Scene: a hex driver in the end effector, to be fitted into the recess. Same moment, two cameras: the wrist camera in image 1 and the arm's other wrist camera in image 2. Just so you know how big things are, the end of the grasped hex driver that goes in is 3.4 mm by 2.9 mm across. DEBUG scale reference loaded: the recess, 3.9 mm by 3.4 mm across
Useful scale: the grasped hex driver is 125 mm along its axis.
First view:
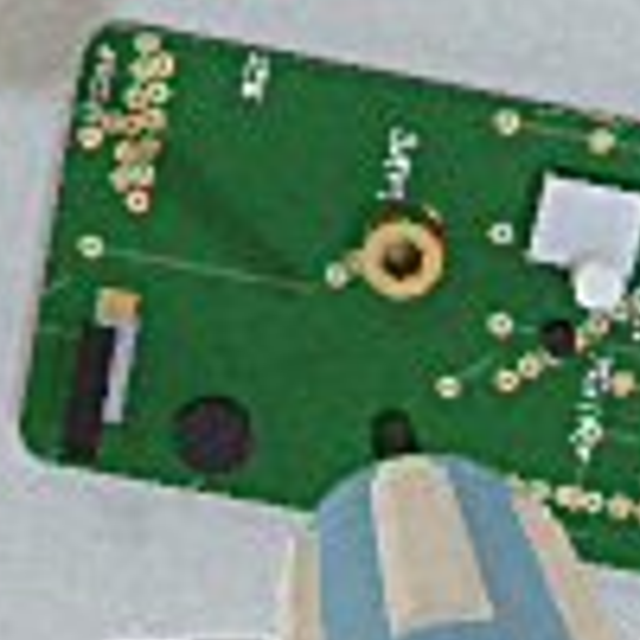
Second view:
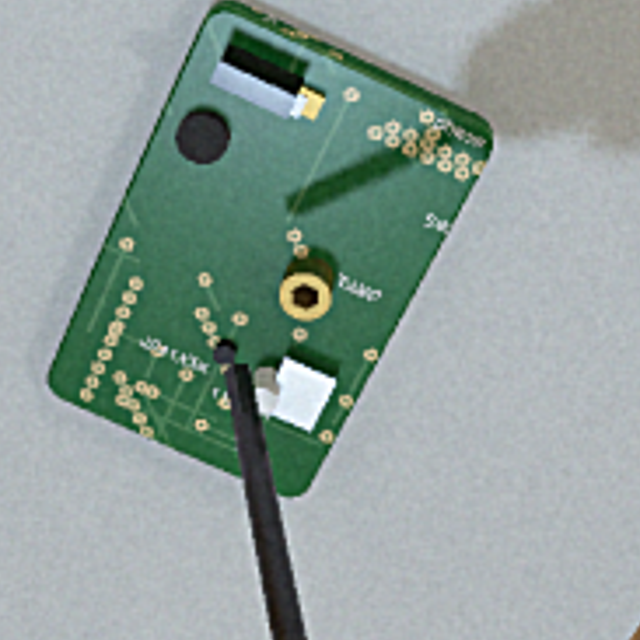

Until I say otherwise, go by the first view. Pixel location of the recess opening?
(402, 259)

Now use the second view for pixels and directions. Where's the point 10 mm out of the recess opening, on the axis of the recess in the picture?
(295, 334)

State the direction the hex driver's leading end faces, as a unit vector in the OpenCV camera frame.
[-0.24, -0.51, 0.83]

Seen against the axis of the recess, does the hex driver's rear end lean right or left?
Right

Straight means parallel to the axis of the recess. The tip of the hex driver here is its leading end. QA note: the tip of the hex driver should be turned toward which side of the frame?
Right

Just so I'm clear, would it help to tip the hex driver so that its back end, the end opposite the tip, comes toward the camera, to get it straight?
Yes

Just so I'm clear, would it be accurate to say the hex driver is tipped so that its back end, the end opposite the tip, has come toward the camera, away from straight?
No

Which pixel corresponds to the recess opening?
(304, 296)

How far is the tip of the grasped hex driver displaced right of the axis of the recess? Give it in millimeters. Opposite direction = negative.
-5.4

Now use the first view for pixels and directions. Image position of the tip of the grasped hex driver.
(390, 426)

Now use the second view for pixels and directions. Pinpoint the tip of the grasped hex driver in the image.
(238, 372)

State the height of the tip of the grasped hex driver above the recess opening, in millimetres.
23.2 mm

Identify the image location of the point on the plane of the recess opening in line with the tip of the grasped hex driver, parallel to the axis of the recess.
(265, 281)

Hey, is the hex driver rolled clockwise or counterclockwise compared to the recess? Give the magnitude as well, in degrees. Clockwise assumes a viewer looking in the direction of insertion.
Hard to tell from this view: somewhere between 3° clockwise and 32° counterclockwise. I'd look again from closer, or from another side.

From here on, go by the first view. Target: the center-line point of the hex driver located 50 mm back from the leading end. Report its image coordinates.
(413, 528)

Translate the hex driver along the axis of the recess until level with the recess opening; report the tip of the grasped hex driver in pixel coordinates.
(393, 320)

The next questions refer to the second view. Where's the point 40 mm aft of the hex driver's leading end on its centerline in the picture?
(282, 606)
